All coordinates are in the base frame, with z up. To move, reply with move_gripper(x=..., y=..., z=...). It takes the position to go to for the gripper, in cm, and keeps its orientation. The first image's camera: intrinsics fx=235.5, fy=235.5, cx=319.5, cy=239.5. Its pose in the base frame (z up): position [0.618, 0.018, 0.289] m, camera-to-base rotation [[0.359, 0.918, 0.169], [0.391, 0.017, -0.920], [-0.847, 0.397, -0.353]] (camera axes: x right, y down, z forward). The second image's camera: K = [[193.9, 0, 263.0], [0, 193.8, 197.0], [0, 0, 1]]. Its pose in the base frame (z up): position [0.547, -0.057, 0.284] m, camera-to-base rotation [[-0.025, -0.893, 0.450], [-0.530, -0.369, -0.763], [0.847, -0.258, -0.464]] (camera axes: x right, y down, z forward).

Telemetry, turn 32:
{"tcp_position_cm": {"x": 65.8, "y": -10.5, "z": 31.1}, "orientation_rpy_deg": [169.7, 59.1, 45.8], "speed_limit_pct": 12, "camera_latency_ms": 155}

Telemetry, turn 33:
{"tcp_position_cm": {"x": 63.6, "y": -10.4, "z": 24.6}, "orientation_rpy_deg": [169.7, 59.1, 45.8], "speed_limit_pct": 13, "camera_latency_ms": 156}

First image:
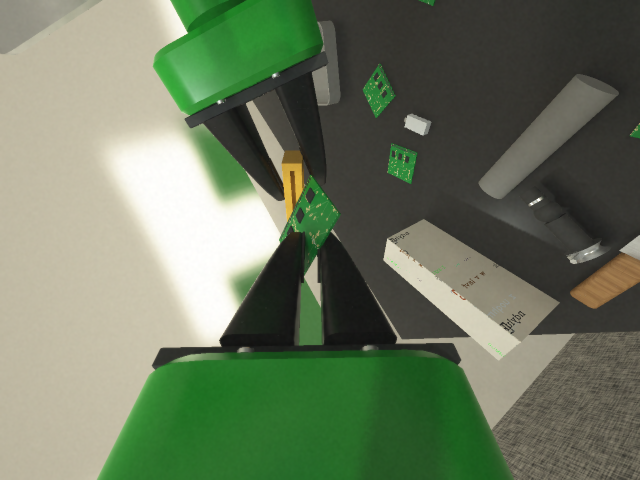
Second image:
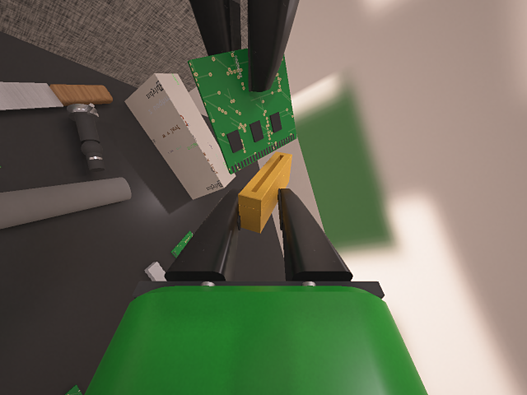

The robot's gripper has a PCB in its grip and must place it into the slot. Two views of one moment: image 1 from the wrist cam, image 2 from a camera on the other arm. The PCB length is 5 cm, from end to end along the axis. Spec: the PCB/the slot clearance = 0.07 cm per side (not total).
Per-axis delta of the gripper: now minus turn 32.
{"x": -2.2, "y": 0.1, "z": -6.5}
